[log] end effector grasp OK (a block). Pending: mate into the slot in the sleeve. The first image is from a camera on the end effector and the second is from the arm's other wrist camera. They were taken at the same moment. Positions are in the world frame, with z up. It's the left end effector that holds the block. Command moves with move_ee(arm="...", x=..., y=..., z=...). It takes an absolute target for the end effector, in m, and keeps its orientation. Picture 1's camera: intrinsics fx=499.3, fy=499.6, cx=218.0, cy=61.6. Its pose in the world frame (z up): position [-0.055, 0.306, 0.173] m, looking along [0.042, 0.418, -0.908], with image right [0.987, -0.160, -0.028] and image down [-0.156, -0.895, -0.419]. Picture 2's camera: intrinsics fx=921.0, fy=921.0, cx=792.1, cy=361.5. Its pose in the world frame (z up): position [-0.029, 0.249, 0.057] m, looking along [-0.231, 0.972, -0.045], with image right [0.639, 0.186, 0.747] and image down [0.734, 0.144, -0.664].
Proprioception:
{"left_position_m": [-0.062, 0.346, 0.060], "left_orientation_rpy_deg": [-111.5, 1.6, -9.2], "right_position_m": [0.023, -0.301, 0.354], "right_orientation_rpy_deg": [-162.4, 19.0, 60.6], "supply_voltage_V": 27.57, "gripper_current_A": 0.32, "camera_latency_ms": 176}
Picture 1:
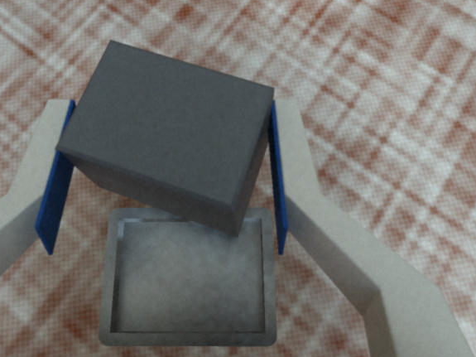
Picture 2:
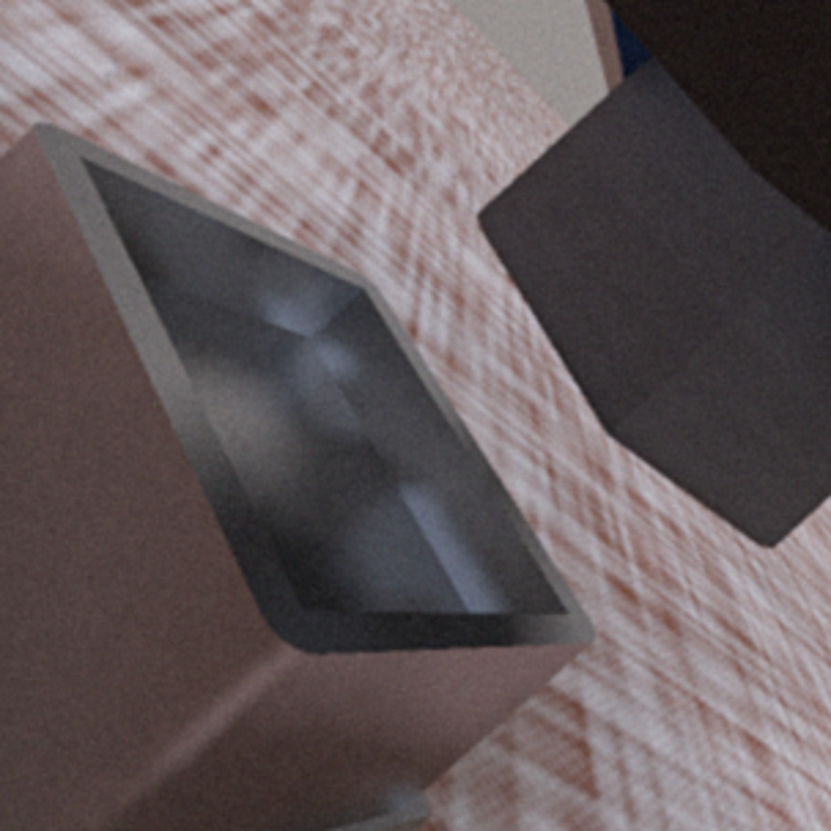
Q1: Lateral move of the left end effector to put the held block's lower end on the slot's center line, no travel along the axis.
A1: move_ee(arm="left", x=-0.066, y=0.319, z=0.060)
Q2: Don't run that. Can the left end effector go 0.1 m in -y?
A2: move_ee(arm="left", x=-0.062, y=0.246, z=0.060)
